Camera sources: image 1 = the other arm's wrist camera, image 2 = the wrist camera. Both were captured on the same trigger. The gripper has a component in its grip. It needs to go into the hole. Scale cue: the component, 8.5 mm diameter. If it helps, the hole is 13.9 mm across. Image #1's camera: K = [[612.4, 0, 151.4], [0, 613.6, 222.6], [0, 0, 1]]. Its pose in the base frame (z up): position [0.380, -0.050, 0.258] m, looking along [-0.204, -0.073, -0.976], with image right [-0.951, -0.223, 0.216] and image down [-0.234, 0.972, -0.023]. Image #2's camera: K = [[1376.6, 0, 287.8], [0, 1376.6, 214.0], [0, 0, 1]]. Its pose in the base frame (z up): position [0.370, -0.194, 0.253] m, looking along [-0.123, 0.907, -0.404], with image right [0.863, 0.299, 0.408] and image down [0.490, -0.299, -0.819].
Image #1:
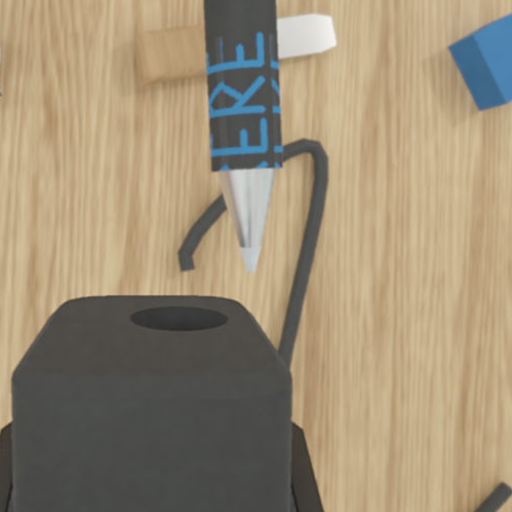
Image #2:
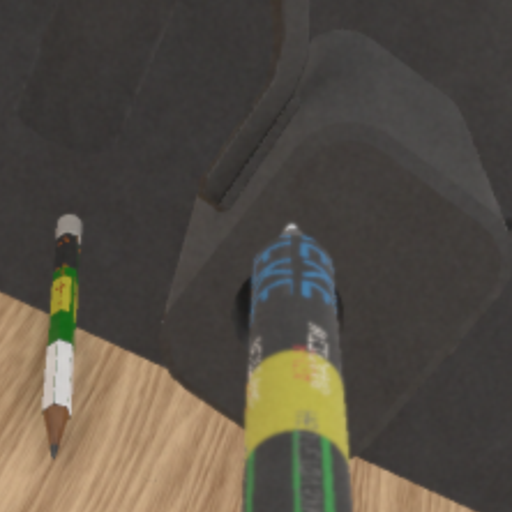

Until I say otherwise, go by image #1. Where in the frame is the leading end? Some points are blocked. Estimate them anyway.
[251, 271]

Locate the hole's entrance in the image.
[178, 317]

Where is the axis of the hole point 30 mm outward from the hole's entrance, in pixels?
[179, 101]

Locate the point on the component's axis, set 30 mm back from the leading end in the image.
[240, 17]

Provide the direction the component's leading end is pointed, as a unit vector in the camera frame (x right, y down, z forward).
[0.05, 1.00, 0.07]

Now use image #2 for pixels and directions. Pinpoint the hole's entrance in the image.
[288, 316]

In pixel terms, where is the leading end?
[292, 228]

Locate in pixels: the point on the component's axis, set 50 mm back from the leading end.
[296, 462]

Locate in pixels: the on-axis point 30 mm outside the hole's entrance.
[281, 428]

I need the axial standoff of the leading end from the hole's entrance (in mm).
9 mm

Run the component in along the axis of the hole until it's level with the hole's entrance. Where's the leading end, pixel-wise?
[293, 204]

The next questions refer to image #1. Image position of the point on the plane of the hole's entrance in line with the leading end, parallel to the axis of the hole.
[250, 342]

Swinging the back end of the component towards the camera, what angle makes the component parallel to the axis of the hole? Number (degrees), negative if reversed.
1

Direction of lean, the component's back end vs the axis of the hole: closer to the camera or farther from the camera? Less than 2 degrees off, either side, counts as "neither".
neither

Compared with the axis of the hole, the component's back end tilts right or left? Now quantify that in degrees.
Left, 3 degrees

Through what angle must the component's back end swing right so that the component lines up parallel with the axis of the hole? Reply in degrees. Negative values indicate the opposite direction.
3

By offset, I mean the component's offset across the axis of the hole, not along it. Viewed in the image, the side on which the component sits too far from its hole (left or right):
Right

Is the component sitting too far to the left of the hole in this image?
No

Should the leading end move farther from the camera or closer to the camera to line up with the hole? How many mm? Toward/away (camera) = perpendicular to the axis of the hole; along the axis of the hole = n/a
Farther, 11 mm

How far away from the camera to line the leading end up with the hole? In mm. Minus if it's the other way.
11
